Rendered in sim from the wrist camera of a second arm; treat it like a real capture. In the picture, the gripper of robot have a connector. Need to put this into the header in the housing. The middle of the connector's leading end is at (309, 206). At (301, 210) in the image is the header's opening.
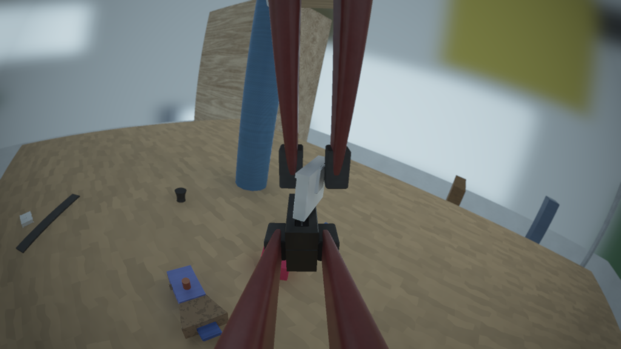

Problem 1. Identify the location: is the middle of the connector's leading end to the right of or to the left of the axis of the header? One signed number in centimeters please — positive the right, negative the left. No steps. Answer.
0.3
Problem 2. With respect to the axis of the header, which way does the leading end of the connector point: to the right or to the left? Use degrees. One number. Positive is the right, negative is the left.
-5
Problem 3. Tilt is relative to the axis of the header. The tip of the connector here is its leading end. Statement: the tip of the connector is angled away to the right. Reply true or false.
false
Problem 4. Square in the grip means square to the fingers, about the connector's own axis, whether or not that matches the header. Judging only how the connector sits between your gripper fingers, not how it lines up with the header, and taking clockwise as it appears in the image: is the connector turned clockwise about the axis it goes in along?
Yes
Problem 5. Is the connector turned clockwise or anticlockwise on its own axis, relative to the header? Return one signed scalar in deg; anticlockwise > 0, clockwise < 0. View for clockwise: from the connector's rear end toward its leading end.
-22
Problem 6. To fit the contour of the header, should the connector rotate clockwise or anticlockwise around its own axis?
Anticlockwise
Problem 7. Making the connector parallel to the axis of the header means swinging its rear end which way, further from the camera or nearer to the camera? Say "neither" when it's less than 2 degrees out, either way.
neither
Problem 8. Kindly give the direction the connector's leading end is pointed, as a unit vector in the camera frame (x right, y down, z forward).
[-0.12, 0.93, 0.36]
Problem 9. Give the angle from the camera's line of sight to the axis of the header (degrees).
59
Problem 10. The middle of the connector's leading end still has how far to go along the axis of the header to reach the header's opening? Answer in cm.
0.1 cm
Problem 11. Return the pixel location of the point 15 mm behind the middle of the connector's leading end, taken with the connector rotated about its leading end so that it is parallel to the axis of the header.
(309, 178)
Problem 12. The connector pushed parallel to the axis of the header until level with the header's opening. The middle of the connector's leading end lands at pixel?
(309, 208)
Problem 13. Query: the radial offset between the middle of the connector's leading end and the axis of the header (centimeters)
0.4
